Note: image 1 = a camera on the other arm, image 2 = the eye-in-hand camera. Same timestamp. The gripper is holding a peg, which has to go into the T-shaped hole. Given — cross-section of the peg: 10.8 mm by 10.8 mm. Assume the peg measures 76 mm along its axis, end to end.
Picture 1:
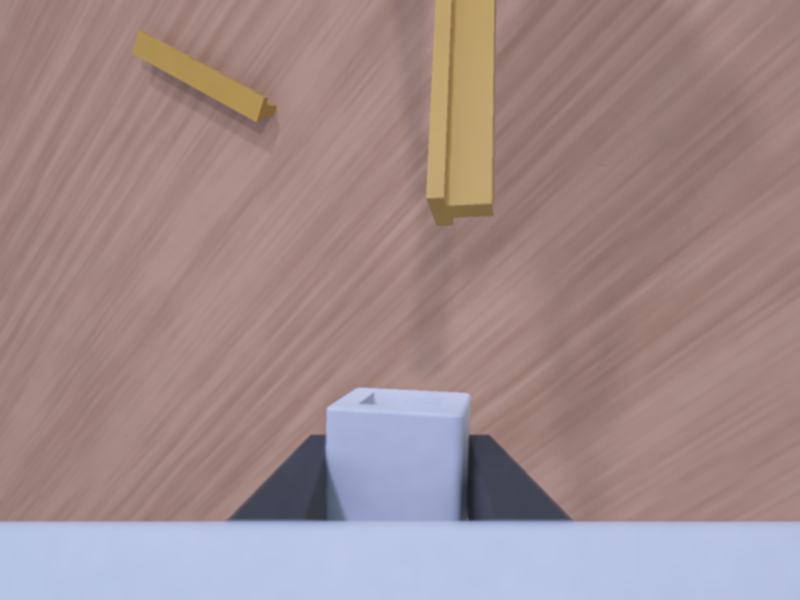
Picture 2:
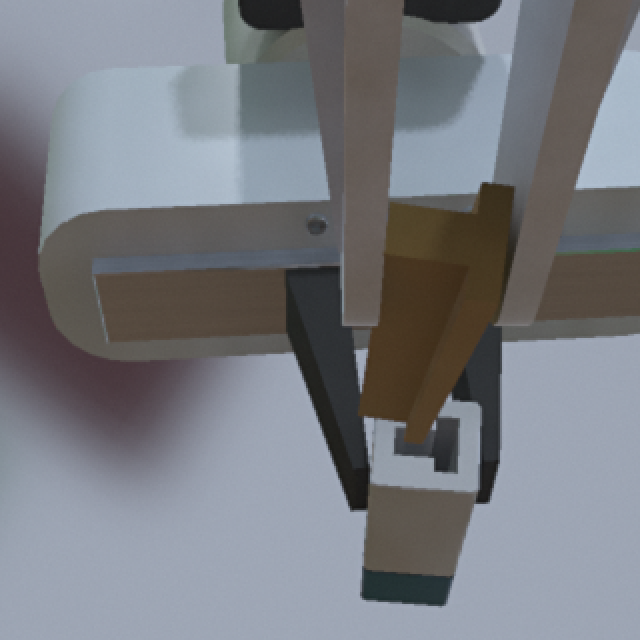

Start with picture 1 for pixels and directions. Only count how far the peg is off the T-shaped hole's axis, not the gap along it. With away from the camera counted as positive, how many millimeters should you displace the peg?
-11.7 mm

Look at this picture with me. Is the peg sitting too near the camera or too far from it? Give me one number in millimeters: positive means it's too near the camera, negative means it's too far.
-11.7 mm

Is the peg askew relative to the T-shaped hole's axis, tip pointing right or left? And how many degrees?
left, 1 degree

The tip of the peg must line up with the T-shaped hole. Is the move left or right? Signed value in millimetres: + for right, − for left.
-8.9

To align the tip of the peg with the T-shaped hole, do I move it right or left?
left

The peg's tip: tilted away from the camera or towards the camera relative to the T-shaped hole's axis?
towards

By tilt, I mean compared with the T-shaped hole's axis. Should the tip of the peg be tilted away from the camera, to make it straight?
Yes

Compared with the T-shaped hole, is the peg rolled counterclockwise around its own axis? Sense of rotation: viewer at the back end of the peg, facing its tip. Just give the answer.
no
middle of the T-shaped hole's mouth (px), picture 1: (403,399)
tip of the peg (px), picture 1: (461,211)
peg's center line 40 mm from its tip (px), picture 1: (467,27)
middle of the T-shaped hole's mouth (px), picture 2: (426,443)
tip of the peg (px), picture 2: (393,406)
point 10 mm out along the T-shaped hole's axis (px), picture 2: (431,414)
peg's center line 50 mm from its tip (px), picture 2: (421,318)
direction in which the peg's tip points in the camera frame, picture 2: [0.01, 0.07, 1.00]
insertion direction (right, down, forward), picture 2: [0.00, 0.43, 0.90]
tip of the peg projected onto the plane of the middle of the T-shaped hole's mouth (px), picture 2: (383,498)
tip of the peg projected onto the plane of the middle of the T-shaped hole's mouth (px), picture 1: (457,390)
